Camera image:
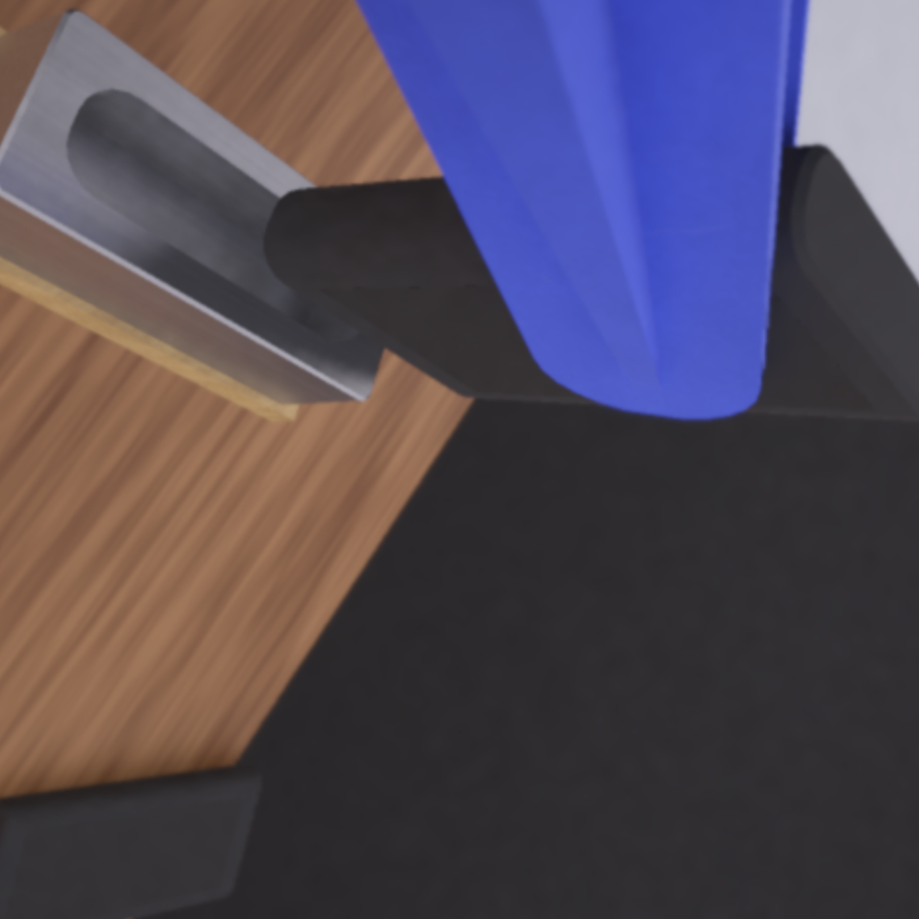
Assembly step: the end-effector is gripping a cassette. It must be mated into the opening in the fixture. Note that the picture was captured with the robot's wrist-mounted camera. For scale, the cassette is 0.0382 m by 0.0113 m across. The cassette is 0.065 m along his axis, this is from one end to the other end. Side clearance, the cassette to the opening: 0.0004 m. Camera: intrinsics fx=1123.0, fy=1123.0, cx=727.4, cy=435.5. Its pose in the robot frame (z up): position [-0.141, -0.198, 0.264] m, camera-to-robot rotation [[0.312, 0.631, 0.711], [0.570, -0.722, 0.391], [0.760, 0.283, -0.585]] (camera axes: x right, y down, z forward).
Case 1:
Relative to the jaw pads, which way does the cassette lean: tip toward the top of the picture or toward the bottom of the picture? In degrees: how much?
up, 5°

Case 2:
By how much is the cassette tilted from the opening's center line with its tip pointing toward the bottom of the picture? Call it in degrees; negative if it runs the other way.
-4

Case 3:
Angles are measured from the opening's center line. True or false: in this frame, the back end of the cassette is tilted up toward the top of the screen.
False

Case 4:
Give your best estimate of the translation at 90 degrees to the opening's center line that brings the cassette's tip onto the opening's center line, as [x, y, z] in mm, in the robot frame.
[-17.6, -6.0, 0.2]

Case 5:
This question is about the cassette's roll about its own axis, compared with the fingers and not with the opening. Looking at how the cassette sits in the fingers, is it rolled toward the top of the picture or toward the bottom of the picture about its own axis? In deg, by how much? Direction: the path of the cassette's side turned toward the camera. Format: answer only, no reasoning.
0°

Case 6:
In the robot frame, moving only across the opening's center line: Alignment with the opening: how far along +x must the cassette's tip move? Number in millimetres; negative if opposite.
-18

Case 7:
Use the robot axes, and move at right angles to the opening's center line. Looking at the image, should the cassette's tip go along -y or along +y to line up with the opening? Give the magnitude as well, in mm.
-y, 6 mm

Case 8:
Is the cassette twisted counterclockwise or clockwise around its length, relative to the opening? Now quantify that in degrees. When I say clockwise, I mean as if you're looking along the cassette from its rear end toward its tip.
0°

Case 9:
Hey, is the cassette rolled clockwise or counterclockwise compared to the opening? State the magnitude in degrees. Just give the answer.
0°

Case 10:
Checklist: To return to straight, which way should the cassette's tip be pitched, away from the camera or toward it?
The tip should be pitched 2° toward the camera.

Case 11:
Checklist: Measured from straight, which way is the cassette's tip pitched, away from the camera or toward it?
The tip is pitched 2° away from the camera.

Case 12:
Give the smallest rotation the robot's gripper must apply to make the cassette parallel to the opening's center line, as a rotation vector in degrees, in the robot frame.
[-4, -2, 0]

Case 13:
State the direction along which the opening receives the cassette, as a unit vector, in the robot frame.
[0.10, -0.32, -0.94]

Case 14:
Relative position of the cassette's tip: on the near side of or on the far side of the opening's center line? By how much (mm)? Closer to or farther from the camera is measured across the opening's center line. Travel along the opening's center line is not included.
far side, 15 mm

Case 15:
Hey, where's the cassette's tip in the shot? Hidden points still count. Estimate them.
(389, 302)

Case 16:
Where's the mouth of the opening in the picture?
(239, 227)

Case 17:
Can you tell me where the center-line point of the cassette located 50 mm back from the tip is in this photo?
(748, 299)

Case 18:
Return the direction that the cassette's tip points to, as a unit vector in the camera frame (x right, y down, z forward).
[-0.86, -0.06, 0.51]

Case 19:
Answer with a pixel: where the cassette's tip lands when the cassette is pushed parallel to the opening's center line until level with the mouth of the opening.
(363, 305)

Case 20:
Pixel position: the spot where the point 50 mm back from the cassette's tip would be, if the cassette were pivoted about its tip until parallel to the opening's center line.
(753, 258)
